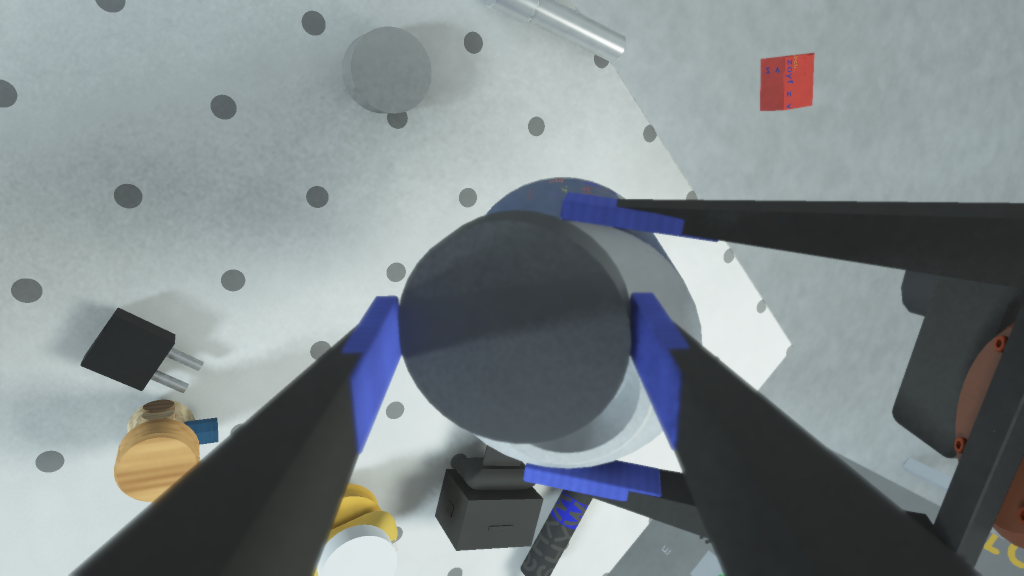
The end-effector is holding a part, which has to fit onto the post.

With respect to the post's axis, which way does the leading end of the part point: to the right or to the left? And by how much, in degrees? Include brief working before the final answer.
Leading end at (521,318)
10 mm back along its center line: (512,333)
If it were straight, that would be at (518,334)
The difference has a component of 6.1 px to the left
At about 4.55 px/mm, that's 6.1 / 4.55 = 1.3 mm
Its back end leans asin(1.3 / 10) = 7° that way, so its leading end points to the right
=> Right, 7°
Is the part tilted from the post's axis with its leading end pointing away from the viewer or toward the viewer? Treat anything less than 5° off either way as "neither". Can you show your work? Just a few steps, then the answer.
Leading end at (521,318)
10 mm back along its center line: (512,333)
If it were straight, that would be at (518,334)
The difference has a component of 0.9 px toward the viewer
At about 4.21 px/mm, that's 0.9 / 4.21 = 0.2 mm
Its back end leans asin(0.2 / 10) = 1° that way, so its leading end points away from the viewer
=> neither
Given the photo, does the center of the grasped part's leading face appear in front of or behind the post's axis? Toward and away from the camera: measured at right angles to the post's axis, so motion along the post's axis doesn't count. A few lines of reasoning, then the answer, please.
Leading end at (521,318), post at (566,389)
Gap along the axis ≈ 7.2 mm
Pushed straight on, it lands at (522,307)
Its miss has a component of 80.2 px toward the viewer
Scale that way ≈ 3.66 px/mm
Offset = 80.2 / 3.66 = 21.9 mm
=> In front
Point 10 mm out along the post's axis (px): (566,409)
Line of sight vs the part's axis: 22°
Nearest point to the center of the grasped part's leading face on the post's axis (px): (566,403)
